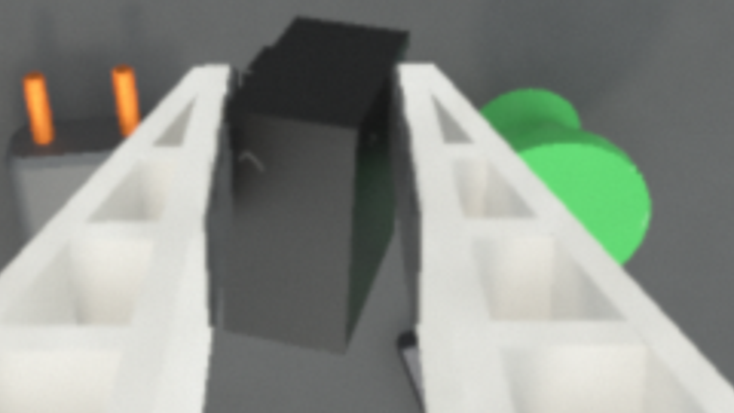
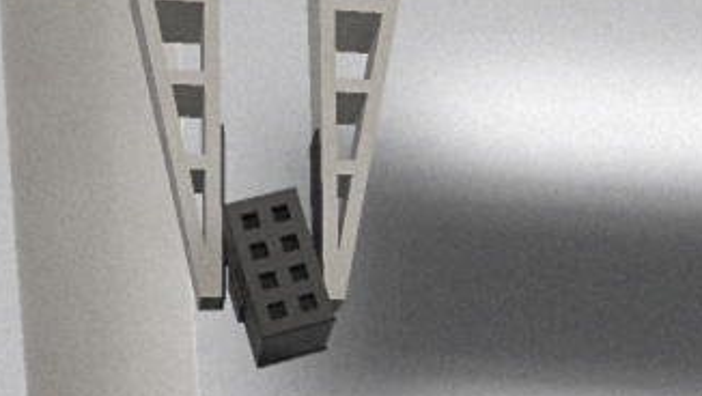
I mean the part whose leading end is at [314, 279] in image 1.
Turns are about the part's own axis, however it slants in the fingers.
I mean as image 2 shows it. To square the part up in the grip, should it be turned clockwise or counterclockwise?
Clockwise

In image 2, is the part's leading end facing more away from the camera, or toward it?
Toward

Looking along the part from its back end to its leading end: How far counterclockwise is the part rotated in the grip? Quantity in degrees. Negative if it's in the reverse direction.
-15
